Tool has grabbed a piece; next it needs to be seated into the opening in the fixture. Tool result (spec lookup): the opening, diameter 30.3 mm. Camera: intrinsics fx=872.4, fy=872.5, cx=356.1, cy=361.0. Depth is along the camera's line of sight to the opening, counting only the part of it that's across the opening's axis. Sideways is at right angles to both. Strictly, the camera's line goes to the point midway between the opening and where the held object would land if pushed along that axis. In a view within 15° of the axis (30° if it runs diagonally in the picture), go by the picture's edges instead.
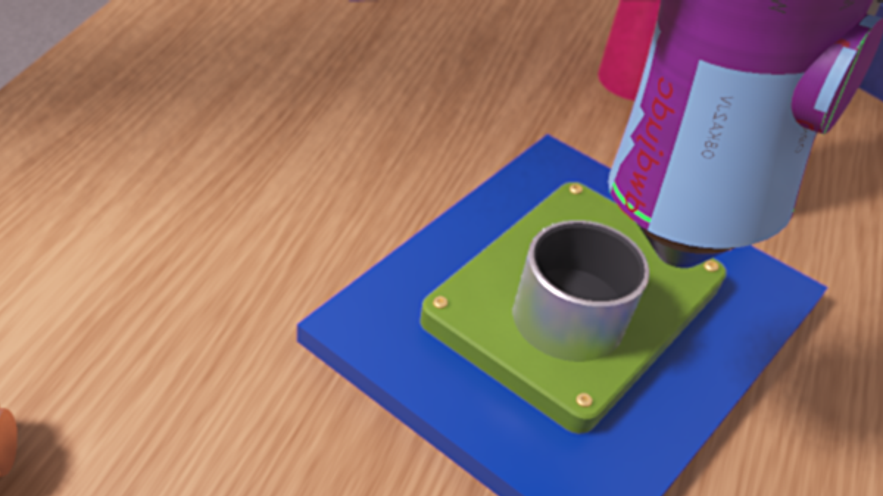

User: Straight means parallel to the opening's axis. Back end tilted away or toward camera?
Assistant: away
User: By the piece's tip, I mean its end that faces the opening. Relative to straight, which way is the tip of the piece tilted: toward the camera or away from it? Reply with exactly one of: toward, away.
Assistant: toward
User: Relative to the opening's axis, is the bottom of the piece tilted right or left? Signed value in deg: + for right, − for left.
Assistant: 6
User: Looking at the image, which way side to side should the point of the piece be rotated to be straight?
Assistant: Left
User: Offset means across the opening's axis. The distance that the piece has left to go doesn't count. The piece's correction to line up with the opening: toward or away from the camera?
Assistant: Away
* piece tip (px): [679, 253]
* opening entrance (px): [589, 260]
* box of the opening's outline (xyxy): [537, 225, 641, 298]
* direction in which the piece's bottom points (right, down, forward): [0.03, 0.68, 0.74]
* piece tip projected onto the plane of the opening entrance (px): [642, 332]
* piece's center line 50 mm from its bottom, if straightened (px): [763, 74]
